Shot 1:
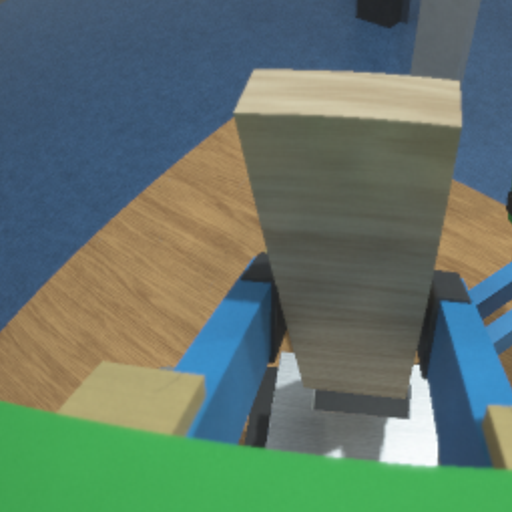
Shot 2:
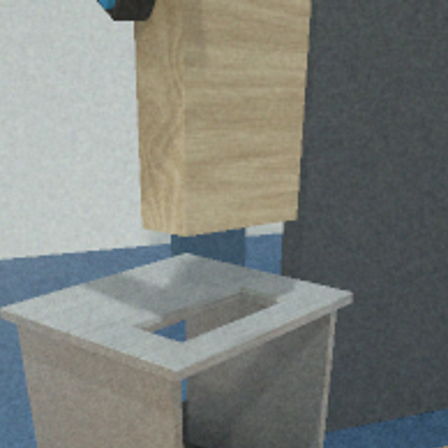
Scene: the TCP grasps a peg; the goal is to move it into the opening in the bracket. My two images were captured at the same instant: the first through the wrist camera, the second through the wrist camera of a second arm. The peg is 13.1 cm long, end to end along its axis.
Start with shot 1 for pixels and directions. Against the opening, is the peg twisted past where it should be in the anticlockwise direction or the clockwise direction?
clockwise
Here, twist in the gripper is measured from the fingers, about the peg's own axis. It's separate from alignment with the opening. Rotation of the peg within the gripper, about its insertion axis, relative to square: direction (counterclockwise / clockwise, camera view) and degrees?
clockwise, 2.0°
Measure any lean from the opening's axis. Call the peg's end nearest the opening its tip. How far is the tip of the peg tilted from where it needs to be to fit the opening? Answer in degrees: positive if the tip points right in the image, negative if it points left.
+3.5°
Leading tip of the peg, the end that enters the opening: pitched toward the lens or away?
Away
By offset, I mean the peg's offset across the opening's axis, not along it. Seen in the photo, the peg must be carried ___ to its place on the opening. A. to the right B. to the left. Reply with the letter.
A
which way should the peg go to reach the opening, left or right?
right
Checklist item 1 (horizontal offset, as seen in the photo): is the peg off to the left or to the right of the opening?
Left
